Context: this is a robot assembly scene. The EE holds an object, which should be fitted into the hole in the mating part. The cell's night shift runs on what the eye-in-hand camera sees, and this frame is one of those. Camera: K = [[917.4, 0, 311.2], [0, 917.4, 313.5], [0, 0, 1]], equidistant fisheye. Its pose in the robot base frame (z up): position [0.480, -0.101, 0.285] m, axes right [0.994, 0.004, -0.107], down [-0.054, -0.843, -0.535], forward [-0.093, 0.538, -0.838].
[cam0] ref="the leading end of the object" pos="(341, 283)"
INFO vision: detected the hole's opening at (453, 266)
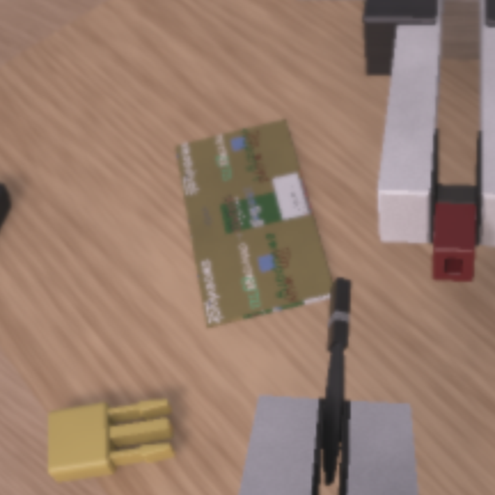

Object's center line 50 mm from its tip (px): (329, 476)
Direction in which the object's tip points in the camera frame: [0.06, -0.85, 0.53]
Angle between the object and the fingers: 34°
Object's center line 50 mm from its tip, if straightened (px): (313, 463)
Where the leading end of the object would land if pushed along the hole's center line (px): (344, 263)
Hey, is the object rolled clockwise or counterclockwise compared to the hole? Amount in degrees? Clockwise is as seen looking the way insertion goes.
Unclear from this view: somewhere between 37° clockwise and 0°. A closer look or another angle would help.
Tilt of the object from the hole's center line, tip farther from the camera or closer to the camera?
Closer
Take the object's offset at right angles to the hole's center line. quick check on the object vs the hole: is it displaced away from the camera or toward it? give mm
away from the camera, 2.8 mm
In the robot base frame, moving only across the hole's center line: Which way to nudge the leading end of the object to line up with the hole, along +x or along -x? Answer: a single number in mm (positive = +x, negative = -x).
26.7
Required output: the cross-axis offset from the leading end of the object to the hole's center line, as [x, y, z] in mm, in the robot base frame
[26.7, -3.1, 0.5]
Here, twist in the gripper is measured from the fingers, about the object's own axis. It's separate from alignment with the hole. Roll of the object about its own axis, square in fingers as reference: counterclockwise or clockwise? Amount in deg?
Can't tell exactly from this view: probably between 44° clockwise and 7° clockwise. I'd look again from closer, or from another side.
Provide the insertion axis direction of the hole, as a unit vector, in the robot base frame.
[0.12, 0.99, -0.12]
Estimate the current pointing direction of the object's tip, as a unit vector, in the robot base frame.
[0.06, 1.00, 0.00]
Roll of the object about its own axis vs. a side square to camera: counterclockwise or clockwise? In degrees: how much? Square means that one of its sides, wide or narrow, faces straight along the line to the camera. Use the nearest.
Unclear from this view: somewhere between 35° clockwise and 3° counterclockwise. I'd look again from closer, or from another side.
